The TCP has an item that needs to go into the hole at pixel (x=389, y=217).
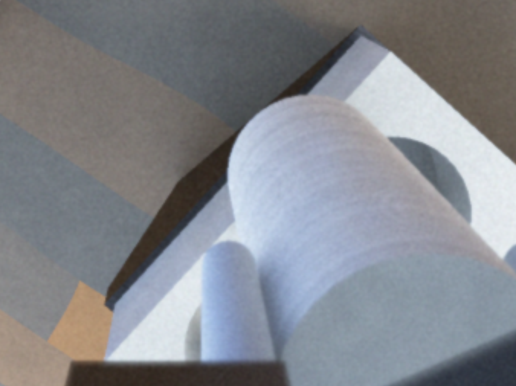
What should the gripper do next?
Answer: Shift the item 16.7 mm to the right and 9.8 mm toward the bottom of the picture. Then slide it straight in.
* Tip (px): (309, 174)
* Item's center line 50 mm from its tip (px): (351, 256)
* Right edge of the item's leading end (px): (390, 174)
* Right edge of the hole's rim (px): (471, 217)
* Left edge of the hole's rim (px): (308, 216)
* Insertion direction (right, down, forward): [0.00, -0.13, 0.99]
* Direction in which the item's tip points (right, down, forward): [-0.01, -0.15, 0.99]
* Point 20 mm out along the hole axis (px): (410, 245)
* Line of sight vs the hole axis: 18°
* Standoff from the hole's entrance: 6.5 mm
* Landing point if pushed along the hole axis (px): (305, 167)
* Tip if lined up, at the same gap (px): (396, 225)
